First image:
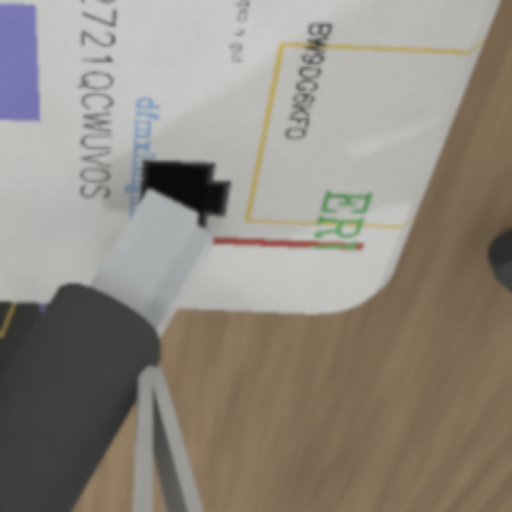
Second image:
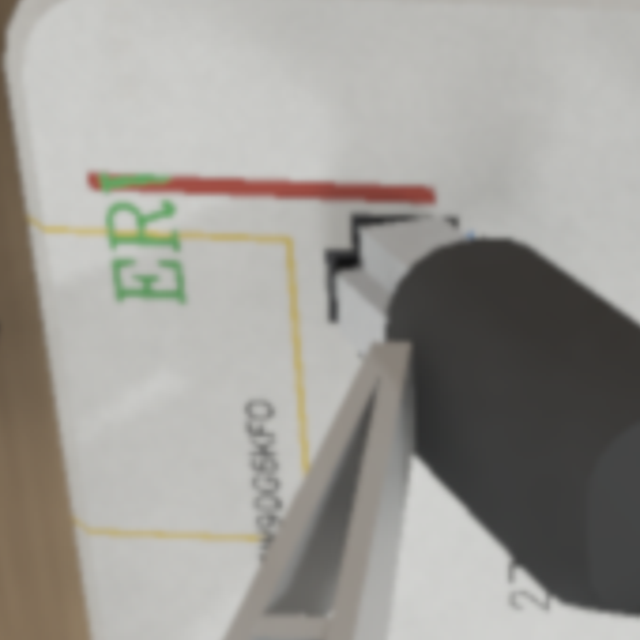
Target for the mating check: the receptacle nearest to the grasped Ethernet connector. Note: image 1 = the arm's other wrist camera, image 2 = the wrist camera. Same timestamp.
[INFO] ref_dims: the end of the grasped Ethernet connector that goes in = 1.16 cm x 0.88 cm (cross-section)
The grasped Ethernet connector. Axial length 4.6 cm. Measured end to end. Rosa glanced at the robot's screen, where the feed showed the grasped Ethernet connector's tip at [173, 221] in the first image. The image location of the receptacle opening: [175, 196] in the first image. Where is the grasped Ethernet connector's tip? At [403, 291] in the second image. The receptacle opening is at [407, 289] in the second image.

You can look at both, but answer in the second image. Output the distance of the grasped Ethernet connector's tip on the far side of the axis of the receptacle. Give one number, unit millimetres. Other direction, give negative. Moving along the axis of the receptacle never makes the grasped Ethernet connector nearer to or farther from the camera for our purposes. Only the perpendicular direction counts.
-1.4

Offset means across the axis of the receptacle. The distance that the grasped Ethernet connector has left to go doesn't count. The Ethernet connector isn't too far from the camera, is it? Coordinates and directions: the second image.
No, it isn't.

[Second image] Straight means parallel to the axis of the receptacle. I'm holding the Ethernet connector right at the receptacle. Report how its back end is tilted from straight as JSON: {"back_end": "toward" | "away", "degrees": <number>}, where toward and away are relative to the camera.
{"back_end": "toward", "degrees": 19.6}

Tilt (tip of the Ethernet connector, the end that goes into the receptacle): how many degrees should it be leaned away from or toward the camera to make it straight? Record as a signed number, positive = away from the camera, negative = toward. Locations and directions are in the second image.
-19.6°

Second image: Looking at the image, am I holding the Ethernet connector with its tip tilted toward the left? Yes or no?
Yes

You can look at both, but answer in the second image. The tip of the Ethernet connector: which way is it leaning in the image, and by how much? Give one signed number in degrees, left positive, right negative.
23.5°
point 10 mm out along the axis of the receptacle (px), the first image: [174, 263]
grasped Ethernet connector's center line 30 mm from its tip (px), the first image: [48, 427]
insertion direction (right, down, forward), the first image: [0.03, -0.86, 0.51]
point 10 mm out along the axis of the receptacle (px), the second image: [390, 356]
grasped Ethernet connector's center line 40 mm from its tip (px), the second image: [619, 477]
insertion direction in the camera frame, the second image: [0.02, -0.53, 0.85]
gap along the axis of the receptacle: 2.7 mm
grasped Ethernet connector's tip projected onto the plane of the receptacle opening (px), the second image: [408, 274]
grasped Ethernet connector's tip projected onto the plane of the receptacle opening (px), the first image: [173, 203]
